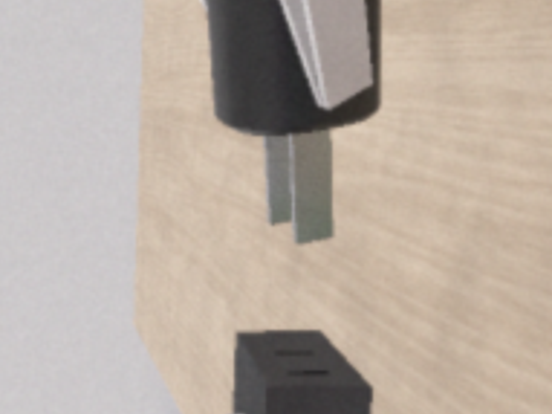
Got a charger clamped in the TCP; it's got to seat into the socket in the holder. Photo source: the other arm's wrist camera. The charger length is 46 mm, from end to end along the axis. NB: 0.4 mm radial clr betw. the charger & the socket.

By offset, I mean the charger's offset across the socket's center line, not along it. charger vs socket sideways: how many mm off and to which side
1.5 mm, left
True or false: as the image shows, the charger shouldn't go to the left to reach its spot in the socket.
True
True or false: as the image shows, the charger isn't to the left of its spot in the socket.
False
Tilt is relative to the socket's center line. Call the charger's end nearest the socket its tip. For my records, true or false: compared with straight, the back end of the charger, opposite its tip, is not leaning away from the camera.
True
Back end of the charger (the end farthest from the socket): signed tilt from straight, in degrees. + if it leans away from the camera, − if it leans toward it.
-10°
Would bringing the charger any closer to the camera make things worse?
No
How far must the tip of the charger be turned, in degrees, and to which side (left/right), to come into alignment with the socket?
5 degrees, left
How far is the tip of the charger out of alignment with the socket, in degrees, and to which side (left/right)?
5 degrees, right
